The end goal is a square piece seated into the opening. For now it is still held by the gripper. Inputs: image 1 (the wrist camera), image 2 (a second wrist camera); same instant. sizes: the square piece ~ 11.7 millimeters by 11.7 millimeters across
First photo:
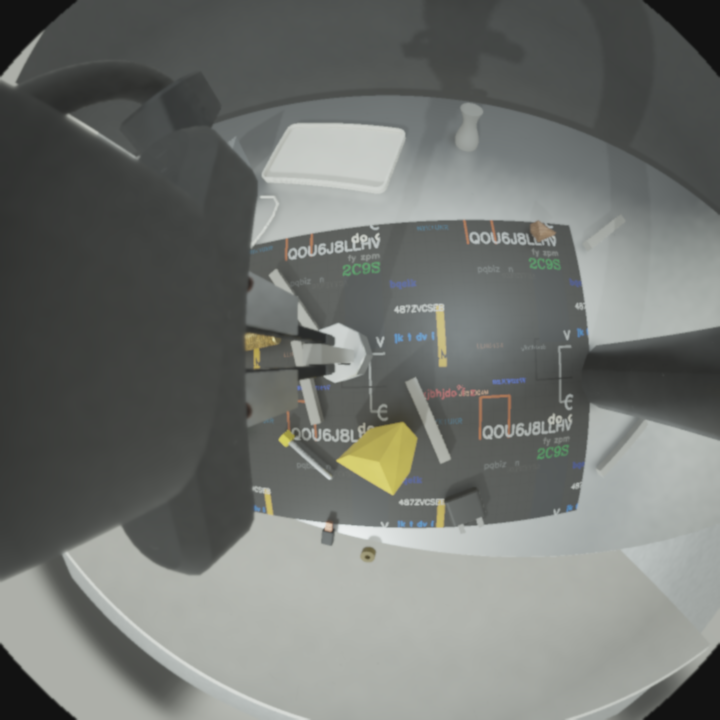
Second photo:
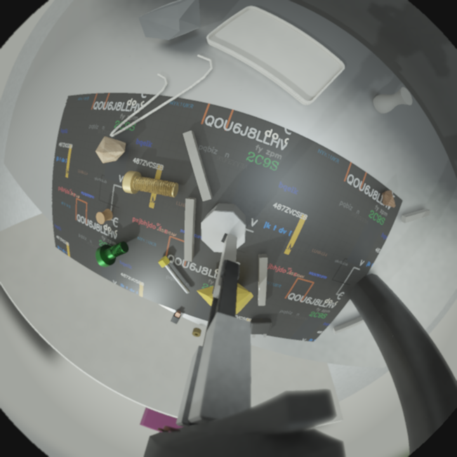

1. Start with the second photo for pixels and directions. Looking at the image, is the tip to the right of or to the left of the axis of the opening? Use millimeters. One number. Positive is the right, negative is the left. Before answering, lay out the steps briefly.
Tip at (230, 239), opening at (227, 239)
Gap along the axis ≈ 2.6 mm
Pushed straight in, it lands at (231, 238)
Its miss has a component of 3.3 px to the right
Scale that way ≈ 0.86 px/mm
Offset = 3.3 / 0.86 = 3.8 mm
Final answer: 3.8
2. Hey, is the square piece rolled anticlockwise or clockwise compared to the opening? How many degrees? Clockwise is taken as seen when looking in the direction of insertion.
3° anticlockwise
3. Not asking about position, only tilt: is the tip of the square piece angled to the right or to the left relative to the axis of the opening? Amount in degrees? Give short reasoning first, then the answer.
Tip at (230, 239)
30 mm back along its center line: (229, 252)
If it were straight, that would be at (229, 251)
The difference has a component of 0.2 px to the right
At about 1.01 px/mm, that's 0.2 / 1.01 = 0.2 mm
Its tail end leans asin(0.2 / 30) = 0° that way
Final answer: 0°
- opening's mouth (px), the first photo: (344, 358)
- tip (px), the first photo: (347, 356)
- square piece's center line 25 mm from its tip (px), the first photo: (340, 355)
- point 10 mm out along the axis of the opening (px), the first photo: (341, 358)
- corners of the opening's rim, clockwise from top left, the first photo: (338, 351), (351, 352), (350, 365), (337, 364)
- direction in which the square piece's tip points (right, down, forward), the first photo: [0.18, 0.00, 0.98]
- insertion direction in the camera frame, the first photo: [0.19, 0.02, 0.98]
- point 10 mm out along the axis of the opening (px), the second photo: (226, 242)
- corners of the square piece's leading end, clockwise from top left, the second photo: (227, 233), (237, 237), (233, 245), (224, 242)
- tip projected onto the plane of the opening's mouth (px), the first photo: (348, 356)
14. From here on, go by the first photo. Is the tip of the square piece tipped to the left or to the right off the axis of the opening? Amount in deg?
1° left
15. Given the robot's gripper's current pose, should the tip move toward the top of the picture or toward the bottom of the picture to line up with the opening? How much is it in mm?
2.0 mm down
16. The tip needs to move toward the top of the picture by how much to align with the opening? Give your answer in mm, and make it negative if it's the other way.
-2.0
